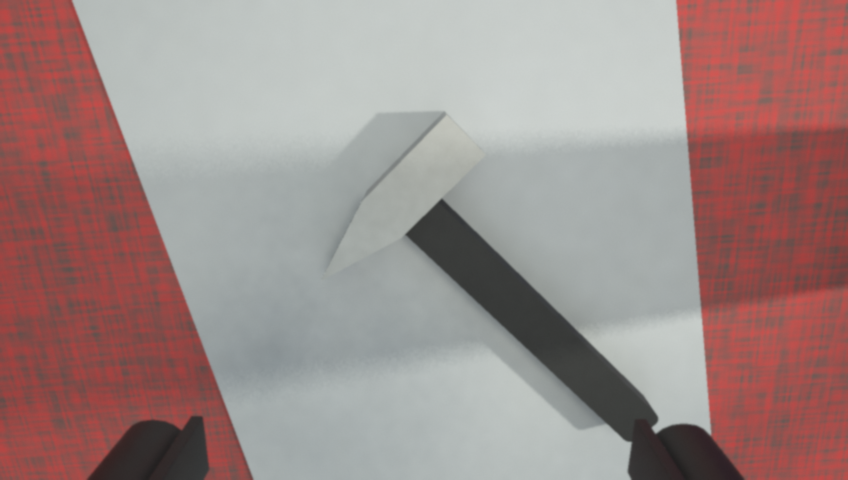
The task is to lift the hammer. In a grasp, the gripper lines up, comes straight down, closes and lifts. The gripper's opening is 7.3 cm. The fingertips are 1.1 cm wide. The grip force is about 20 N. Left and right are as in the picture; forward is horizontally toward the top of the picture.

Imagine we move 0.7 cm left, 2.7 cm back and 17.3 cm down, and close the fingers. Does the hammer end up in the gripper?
No

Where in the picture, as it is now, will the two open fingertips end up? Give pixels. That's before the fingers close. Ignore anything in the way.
[333, 260] and [482, 261]

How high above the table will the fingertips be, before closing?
1.1 cm

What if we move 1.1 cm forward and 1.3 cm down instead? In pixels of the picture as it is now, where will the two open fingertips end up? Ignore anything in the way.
[225, 349] and [612, 352]

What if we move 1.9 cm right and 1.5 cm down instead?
[331, 394] and [699, 397]

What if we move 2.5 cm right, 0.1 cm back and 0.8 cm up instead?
[346, 475] and [801, 478]

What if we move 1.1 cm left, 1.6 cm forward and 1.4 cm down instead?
[164, 320] and [553, 324]

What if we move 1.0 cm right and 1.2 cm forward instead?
[260, 383] and [697, 386]

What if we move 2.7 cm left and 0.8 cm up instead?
[18, 474] and [479, 477]
